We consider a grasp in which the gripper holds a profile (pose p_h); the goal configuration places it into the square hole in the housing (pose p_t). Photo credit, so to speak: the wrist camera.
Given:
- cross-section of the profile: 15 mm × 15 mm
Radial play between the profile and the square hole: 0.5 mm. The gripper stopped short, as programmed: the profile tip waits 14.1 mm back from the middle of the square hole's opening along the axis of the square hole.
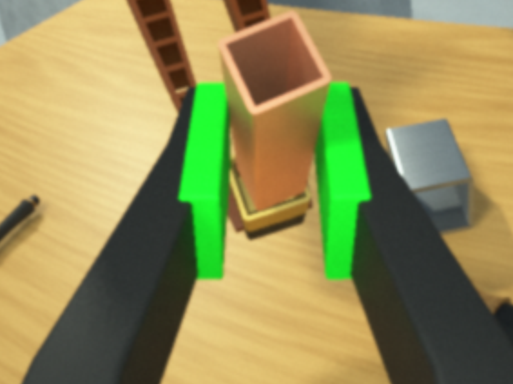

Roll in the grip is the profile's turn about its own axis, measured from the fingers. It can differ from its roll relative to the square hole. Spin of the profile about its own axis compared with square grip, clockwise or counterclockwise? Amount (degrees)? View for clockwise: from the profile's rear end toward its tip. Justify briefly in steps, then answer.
Across its tip, its midline runs from [246, 188] to [295, 167]
Square in the fingers, that would run from [244, 177] to [298, 177]
So it's rolled about 24° counterclockwise
=> 24° counterclockwise

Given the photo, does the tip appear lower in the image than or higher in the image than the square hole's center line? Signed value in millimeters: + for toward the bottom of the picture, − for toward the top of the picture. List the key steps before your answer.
Tip at [271, 177], square hole at [267, 178]
Gap along the axis ≈ 14.1 mm
Pushed straight in, it lands at [270, 188]
Its miss has a component of 10.1 px toward the bottom of the picture
Scale that way ≈ 3.2 px/mm
Offset = 10.1 / 3.2 = 3.2 mm
=> 3.2

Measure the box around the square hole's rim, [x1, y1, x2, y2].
[233, 146, 301, 211]

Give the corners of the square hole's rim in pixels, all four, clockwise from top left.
[233, 162], [283, 146], [301, 194], [250, 211]

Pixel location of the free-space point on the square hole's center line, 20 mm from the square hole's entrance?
[267, 161]

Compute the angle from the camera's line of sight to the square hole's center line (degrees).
14

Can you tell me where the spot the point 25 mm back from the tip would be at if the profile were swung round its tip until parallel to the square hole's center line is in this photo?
[271, 154]

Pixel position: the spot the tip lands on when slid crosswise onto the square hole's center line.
[267, 167]
